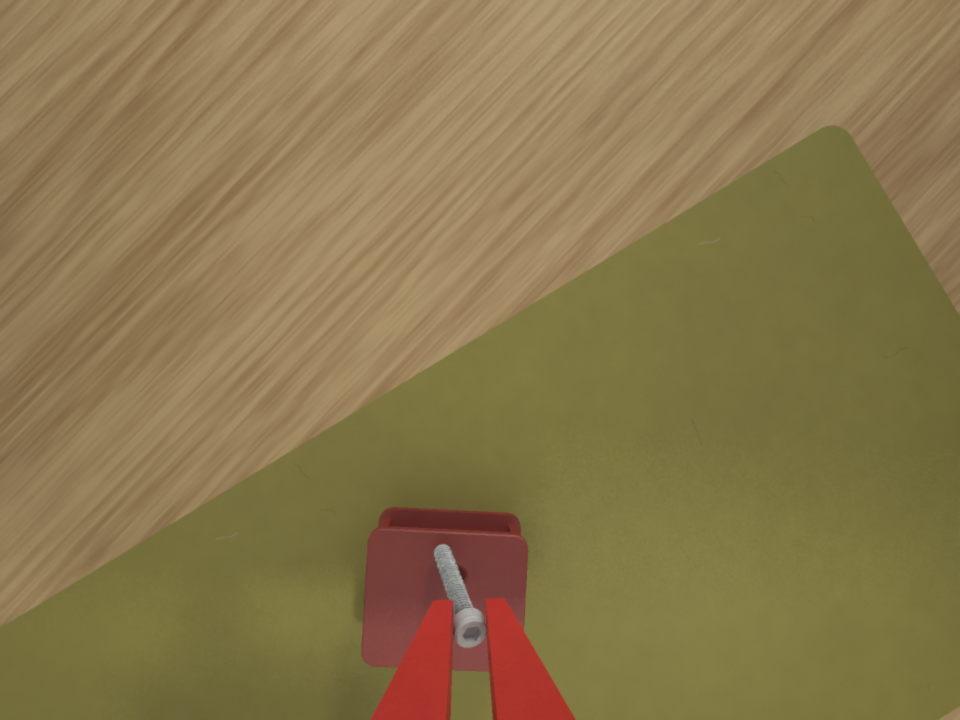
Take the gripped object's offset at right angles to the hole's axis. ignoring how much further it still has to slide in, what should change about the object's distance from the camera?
make it farther
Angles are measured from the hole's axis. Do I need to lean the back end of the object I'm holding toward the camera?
Yes.
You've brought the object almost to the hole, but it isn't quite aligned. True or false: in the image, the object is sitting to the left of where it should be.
True
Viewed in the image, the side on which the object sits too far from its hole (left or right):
Left
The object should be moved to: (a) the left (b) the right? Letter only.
b
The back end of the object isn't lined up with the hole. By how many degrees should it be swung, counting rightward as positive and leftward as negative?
-15.4°
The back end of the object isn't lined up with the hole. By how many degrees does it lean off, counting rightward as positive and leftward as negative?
+15.4°
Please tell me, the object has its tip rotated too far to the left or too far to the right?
Too far to the left.
